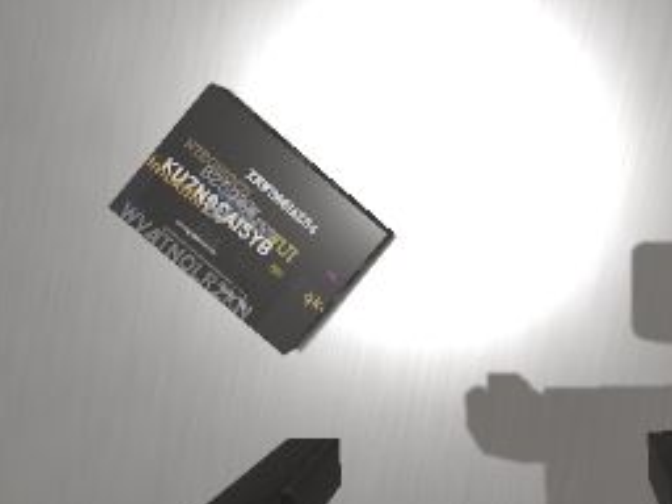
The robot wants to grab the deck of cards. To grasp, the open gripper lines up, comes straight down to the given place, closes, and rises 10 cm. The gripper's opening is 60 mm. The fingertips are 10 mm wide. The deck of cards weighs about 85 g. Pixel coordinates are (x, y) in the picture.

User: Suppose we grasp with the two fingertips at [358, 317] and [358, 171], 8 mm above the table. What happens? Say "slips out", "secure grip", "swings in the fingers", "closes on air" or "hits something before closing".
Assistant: slips out
